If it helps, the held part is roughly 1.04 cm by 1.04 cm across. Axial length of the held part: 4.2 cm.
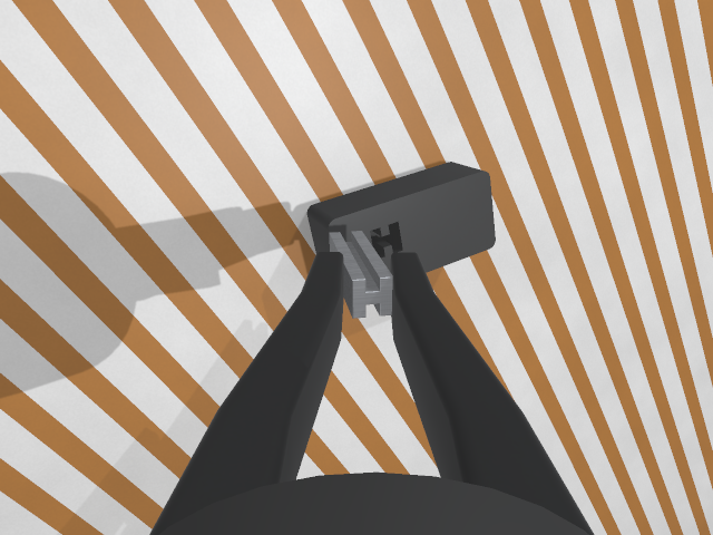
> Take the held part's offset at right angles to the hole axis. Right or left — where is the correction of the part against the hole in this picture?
Right
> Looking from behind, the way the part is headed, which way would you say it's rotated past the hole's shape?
Clockwise.
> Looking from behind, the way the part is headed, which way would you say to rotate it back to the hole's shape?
Counterclockwise.
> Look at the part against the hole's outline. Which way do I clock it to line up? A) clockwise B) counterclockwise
B
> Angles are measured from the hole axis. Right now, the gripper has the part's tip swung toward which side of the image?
Right
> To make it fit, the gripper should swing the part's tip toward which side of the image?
Left
